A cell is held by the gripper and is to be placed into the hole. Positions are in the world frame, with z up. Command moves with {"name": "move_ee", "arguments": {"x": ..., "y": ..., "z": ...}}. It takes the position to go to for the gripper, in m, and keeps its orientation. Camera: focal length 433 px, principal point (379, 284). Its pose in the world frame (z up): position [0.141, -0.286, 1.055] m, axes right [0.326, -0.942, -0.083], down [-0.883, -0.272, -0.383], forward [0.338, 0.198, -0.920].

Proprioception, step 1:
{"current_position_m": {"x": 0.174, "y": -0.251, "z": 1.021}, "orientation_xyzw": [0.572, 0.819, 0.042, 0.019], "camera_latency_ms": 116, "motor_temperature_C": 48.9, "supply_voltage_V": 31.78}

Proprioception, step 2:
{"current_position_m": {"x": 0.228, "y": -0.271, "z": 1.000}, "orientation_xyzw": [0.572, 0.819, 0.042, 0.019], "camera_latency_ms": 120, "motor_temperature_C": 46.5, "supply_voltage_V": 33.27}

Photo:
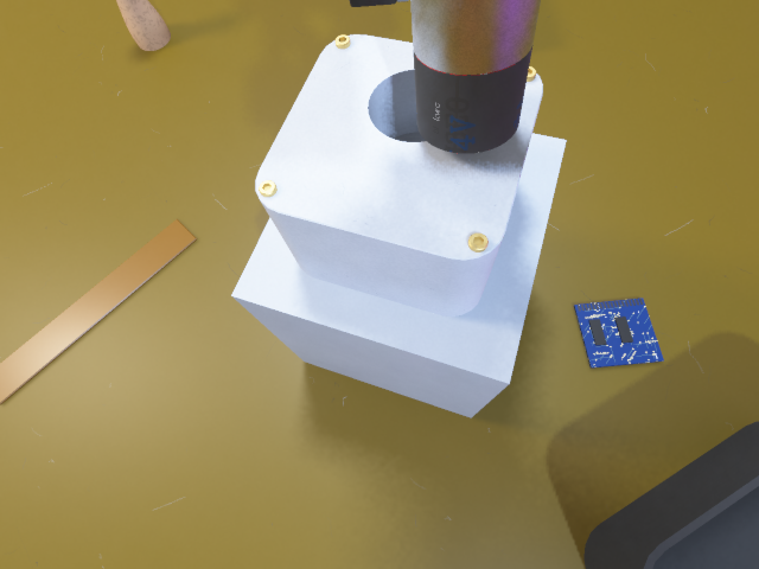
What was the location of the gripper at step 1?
{"x": 0.174, "y": -0.251, "z": 1.021}
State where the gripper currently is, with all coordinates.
{"x": 0.228, "y": -0.271, "z": 1.000}
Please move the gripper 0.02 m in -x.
{"name": "move_ee", "arguments": {"x": 0.208, "y": -0.271, "z": 1.000}}
